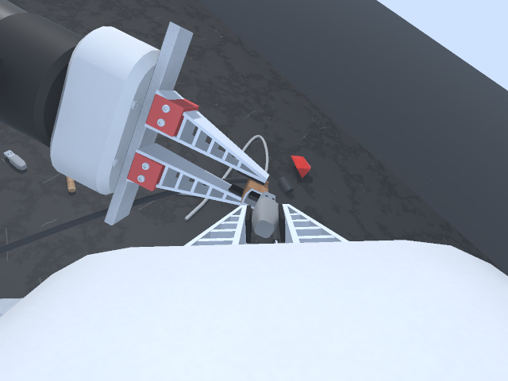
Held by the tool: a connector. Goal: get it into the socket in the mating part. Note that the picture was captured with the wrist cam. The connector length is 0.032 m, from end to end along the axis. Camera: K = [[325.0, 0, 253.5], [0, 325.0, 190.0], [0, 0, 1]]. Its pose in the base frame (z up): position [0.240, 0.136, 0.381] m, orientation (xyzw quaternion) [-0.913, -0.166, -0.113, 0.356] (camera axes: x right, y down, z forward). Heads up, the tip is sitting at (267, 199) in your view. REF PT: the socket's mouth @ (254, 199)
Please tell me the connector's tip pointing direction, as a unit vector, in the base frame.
[0.01, 0.91, -0.42]
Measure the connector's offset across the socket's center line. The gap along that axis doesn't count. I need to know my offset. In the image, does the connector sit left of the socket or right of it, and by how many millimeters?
Right of it, 6.7 mm
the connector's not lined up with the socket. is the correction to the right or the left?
to the left
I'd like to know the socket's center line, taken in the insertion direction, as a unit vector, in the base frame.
[0.00, 0.89, -0.45]
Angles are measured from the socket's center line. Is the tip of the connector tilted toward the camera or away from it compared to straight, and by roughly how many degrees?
Toward the camera, 1.7°
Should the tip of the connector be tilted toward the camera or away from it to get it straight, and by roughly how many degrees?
Away from the camera, 1.7°
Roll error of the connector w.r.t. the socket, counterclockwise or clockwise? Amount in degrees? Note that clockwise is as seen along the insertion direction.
0.6 deg counterclockwise
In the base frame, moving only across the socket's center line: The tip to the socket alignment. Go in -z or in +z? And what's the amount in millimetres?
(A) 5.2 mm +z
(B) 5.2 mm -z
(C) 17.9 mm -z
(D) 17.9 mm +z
B
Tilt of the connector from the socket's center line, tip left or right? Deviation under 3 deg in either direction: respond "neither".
neither
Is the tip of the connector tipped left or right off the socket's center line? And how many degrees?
1.3 deg right
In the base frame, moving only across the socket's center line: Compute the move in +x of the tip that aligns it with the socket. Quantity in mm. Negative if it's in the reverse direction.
-5.2
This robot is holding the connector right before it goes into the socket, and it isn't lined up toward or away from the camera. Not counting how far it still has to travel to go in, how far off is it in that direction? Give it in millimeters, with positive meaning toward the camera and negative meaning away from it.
+3.9 mm
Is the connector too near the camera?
Yes
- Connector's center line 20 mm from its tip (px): (265, 216)
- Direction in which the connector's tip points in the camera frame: [0.08, -0.37, 0.93]
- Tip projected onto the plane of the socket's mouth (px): (267, 193)
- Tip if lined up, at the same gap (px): (253, 205)
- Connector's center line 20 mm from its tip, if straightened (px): (266, 215)
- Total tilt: 2.2 deg
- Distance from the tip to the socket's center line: 7.8 mm
